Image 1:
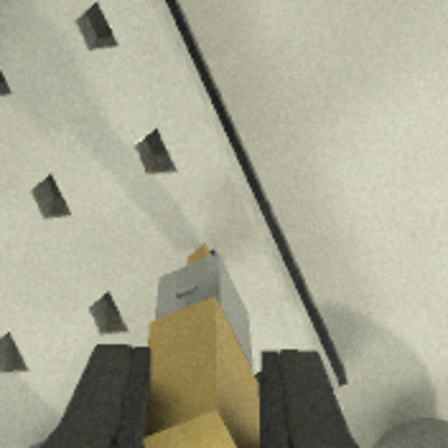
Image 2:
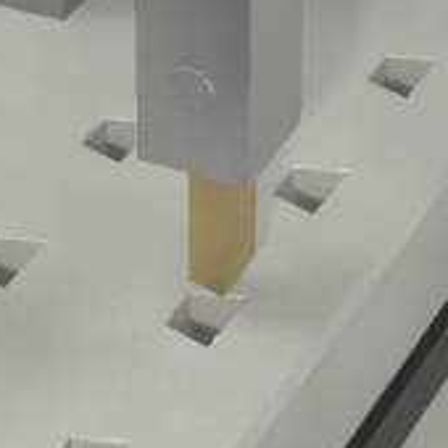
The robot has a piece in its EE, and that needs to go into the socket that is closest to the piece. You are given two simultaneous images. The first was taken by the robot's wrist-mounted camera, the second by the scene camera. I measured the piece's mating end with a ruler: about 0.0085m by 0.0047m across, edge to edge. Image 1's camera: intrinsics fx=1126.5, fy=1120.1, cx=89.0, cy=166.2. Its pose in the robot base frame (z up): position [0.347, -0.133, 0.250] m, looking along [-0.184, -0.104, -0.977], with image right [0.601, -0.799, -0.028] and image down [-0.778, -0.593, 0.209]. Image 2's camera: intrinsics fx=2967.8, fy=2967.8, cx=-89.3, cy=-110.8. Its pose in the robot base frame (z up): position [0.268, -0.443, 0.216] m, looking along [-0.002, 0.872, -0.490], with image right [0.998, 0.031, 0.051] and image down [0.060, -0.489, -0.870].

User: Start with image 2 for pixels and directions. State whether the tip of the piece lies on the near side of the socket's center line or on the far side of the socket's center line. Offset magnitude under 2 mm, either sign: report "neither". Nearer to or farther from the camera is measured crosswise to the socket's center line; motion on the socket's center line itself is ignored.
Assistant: far side
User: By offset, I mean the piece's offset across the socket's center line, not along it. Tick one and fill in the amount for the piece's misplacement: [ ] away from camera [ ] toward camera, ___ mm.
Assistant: Away from camera, 3.3 mm
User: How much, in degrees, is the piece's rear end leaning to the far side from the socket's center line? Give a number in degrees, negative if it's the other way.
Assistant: -2
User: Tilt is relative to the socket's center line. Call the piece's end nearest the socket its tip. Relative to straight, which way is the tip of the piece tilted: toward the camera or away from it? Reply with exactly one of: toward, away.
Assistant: away
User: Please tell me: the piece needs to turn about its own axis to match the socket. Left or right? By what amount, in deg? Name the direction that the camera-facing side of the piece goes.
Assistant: left, 1°
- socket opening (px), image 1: (210, 275)
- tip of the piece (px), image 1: (203, 263)
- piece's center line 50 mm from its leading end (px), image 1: (203, 374)
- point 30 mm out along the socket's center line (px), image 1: (208, 330)
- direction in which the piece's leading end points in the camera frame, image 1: [0.10, -0.28, 0.95]
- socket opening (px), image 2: (202, 313)
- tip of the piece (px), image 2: (219, 272)
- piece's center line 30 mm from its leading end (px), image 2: (219, 31)
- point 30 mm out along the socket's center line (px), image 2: (205, 68)
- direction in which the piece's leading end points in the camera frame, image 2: [0.05, 0.88, 0.48]
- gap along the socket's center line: 3.1 mm
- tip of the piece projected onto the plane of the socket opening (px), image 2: (219, 296)
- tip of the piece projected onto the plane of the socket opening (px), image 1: (203, 258)
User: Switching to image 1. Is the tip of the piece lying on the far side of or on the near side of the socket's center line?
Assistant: near side
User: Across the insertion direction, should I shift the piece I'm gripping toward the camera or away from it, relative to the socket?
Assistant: I should shift it away from the camera.
